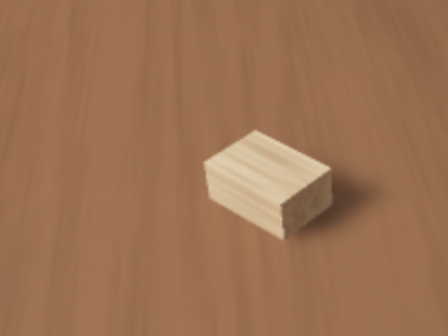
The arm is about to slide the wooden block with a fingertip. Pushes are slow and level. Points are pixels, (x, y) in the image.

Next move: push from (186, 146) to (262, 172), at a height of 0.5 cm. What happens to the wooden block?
It slides, and turns clockwise by about 25° (seen from above).
